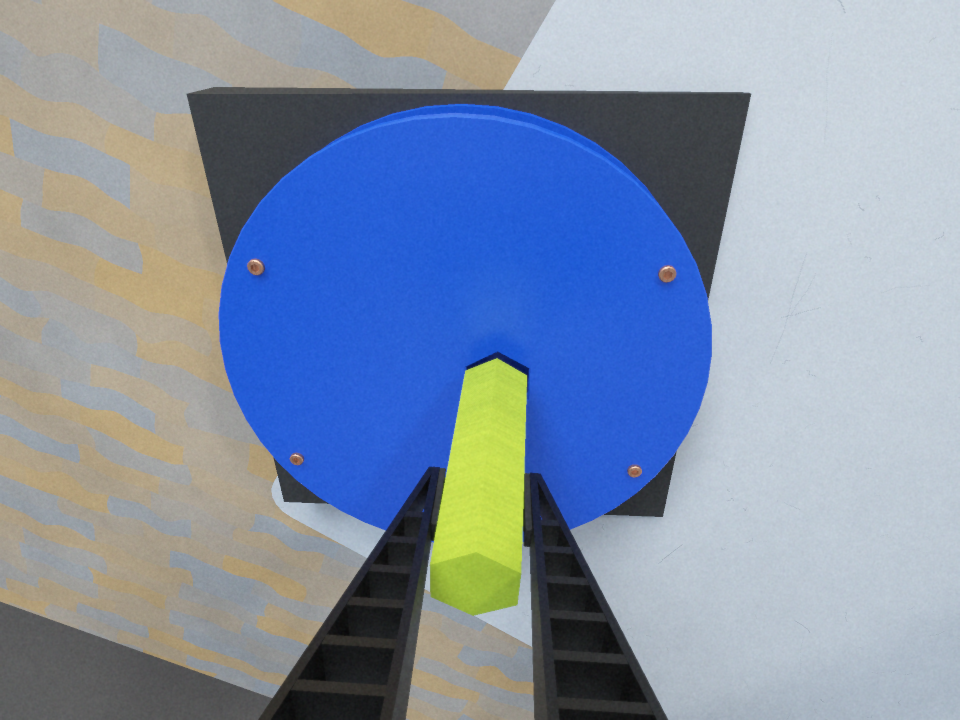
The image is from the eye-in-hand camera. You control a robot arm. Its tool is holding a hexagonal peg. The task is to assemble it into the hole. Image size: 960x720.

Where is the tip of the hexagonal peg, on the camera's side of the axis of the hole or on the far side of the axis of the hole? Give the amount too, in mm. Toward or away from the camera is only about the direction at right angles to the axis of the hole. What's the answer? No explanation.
Camera's side, 3.7 mm

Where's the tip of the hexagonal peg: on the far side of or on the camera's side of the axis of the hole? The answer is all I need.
Camera's side

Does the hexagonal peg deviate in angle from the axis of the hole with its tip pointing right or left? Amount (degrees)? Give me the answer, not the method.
Right, 1°

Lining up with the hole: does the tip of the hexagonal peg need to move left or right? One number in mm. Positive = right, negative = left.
0.5

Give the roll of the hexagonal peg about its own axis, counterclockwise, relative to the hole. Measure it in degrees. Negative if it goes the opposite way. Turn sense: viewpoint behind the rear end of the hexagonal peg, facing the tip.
-3

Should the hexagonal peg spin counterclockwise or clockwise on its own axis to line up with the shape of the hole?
Counterclockwise

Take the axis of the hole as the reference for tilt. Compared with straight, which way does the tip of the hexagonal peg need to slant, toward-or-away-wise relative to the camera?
Away from the camera

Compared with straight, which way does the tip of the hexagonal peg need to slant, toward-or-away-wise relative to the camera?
Away from the camera
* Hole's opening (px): [497, 383]
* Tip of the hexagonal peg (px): [495, 387]
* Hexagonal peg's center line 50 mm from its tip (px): [480, 526]
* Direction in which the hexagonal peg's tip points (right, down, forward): [0.08, -0.55, 0.83]
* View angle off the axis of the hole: 33°
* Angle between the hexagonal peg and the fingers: 6°
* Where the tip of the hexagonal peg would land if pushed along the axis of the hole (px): [496, 373]
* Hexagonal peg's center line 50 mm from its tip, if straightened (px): [485, 517]
